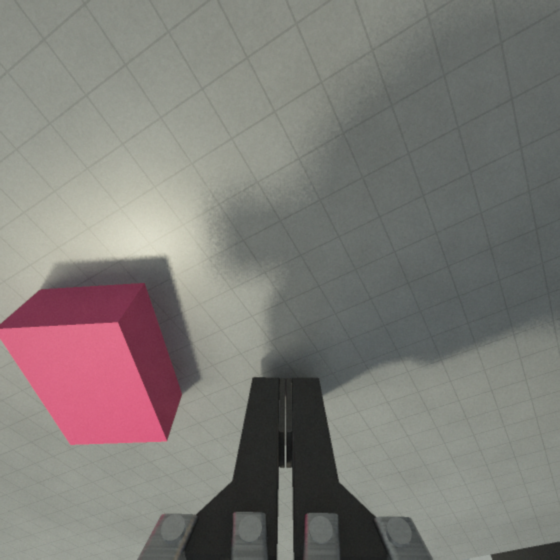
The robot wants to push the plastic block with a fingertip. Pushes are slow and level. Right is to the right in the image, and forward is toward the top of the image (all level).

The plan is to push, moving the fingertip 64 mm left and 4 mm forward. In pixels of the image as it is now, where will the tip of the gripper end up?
[79, 385]

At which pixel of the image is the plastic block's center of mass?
[105, 368]

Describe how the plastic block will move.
It slides, and turns clockwise by about 60° (seen from above).
